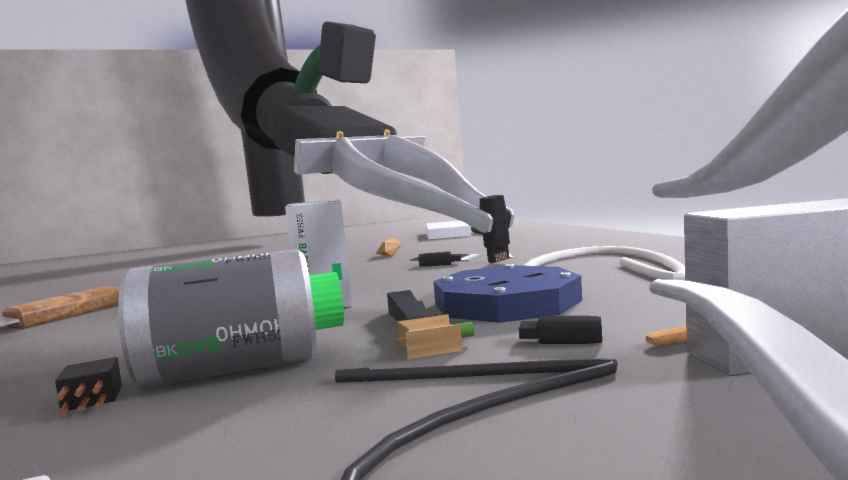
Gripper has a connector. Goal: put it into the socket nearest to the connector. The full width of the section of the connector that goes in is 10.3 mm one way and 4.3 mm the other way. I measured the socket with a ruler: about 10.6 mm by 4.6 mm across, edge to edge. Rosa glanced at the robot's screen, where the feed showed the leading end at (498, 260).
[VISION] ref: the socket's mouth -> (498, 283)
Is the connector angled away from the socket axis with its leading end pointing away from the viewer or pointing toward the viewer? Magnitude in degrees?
Away, 4°
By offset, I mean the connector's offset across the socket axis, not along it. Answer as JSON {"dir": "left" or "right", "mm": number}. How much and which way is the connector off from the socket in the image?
{"dir": "right", "mm": 0.9}
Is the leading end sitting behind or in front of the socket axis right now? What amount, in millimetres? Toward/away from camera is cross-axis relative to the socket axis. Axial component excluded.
Hard to tell from this view: somewhere between 11.0 mm in front and 0.0 mm. A closer look or another angle would help.
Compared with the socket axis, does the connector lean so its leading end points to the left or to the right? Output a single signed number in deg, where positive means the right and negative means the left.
3
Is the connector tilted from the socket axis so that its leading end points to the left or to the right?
Right
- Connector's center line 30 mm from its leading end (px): (491, 199)
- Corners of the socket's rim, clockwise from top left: (487, 284), (503, 280), (509, 281), (492, 285)
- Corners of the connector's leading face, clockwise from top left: (487, 262), (504, 257), (509, 258), (493, 263)
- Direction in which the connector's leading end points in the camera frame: [0.14, 0.97, 0.20]
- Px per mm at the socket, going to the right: 2.0
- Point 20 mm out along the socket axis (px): (495, 243)
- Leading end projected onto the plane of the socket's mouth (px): (500, 284)
